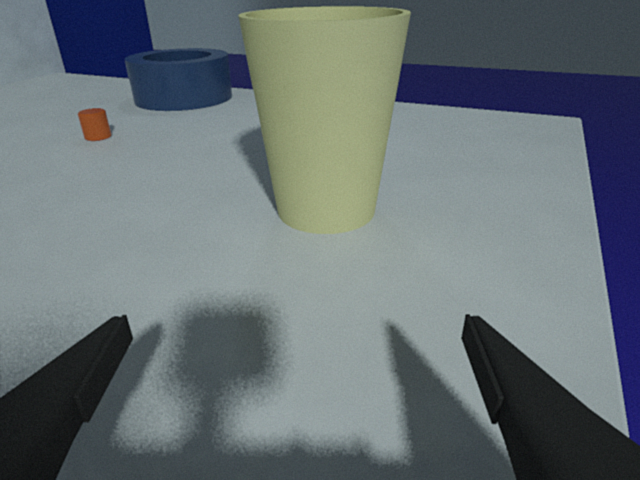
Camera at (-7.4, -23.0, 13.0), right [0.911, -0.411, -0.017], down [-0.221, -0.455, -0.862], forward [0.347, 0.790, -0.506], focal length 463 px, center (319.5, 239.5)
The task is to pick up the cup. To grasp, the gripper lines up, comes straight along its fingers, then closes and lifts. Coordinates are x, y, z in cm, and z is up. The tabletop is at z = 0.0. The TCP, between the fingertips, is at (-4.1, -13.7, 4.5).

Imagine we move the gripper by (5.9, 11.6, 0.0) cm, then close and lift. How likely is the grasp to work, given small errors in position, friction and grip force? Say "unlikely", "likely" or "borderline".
unlikely
